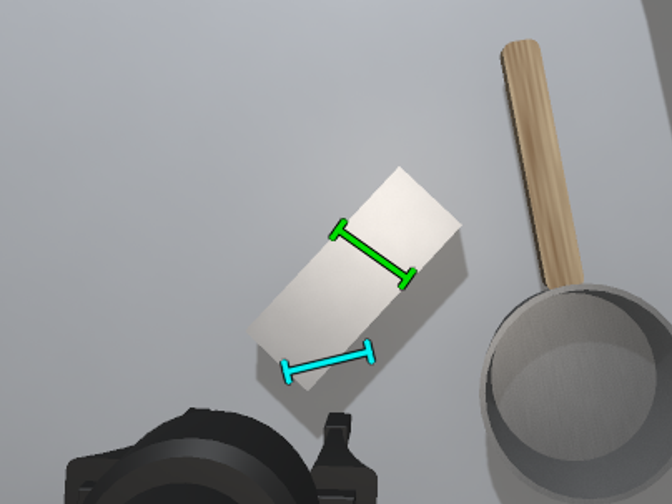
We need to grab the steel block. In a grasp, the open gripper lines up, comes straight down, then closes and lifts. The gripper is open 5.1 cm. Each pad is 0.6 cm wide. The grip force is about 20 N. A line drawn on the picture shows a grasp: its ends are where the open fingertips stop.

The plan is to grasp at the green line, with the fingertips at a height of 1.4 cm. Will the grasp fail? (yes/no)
yes
